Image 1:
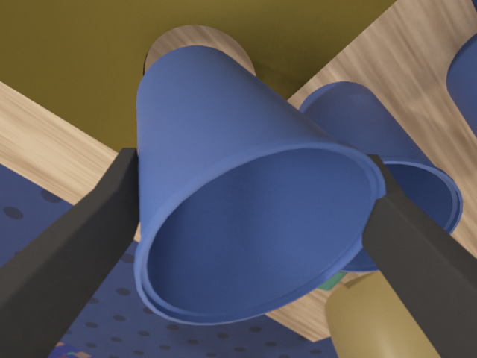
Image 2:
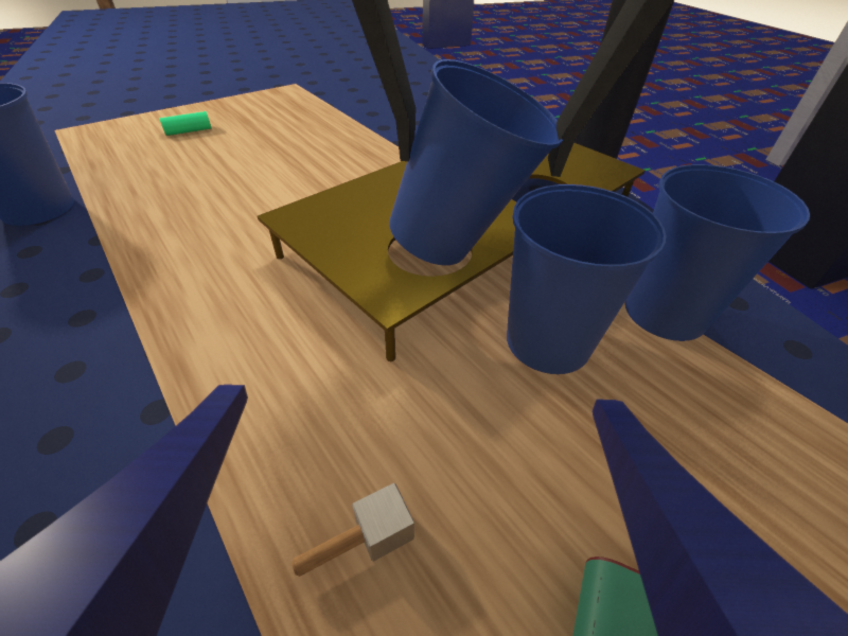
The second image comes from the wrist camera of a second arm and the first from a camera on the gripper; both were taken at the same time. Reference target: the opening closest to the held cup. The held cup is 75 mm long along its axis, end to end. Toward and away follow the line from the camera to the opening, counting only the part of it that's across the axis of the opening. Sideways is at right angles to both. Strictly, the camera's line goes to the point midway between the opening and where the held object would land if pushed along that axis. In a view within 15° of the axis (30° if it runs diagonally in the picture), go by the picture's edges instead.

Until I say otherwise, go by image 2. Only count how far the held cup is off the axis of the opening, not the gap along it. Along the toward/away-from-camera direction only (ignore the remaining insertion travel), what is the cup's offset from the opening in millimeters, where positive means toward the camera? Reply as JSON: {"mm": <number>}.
{"mm": 2.5}

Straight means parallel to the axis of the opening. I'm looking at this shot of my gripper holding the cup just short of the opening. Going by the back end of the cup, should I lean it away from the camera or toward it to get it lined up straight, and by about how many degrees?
Away from the camera, 2°
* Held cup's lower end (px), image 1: (195, 103)
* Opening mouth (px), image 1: (200, 84)
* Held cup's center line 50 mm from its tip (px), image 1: (236, 183)
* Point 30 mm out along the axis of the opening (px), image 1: (188, 123)
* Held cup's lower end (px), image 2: (429, 235)
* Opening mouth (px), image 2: (430, 249)
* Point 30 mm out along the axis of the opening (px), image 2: (431, 200)
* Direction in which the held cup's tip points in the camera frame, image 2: [-0.39, 0.63, 0.68]
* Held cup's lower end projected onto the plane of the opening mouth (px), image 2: (428, 251)
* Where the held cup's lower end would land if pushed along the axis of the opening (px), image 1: (199, 90)

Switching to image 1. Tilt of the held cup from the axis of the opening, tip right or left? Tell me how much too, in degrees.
Left, 21°
